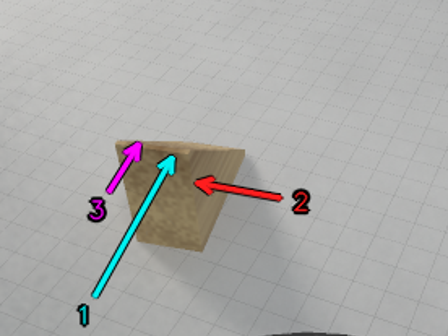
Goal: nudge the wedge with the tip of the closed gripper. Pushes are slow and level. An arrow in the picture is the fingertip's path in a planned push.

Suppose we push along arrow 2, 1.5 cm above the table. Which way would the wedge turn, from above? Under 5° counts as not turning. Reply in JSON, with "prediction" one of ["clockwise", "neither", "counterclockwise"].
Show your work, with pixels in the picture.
The push goes from (279, 197) to (198, 183).
In the picture, it goes mostly left.
The center of mass is at (183, 178).
The push's line passes through the center of mass.
Pushing left, through the center of mass, slides it with almost no turn.
Answer: {"prediction": "neither"}
